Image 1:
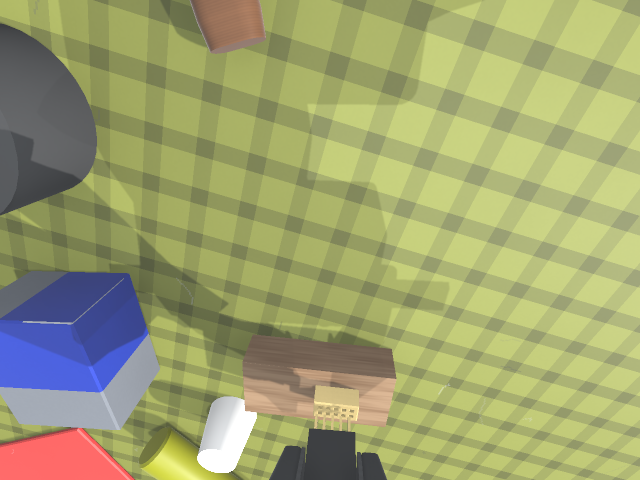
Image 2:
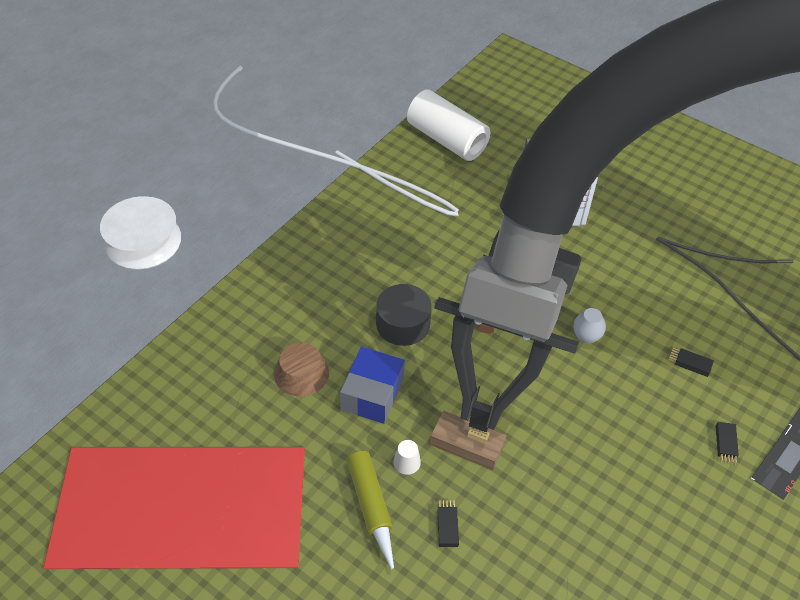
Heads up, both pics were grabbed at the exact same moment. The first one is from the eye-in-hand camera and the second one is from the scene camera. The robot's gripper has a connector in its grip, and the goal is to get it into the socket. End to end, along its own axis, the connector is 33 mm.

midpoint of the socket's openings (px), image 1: (335, 412)
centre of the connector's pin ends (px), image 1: (332, 418)
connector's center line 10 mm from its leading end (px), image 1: (331, 450)
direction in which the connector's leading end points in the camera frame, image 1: [0.08, -0.44, 0.90]
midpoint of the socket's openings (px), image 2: (478, 432)
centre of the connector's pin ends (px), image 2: (478, 430)
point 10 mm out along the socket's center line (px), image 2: (480, 425)
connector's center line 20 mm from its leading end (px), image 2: (480, 416)
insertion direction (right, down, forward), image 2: [-0.02, 0.62, 0.78]
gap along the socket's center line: 2 mm
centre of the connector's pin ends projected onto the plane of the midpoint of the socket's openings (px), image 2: (477, 431)
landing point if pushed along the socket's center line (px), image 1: (333, 412)
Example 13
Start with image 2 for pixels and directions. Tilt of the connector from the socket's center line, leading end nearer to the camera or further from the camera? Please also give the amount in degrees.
0°
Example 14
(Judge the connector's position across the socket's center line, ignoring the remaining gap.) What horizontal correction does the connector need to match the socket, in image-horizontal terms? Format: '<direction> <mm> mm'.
right 1 mm
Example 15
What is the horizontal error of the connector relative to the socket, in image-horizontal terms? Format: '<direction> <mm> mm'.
left 1 mm
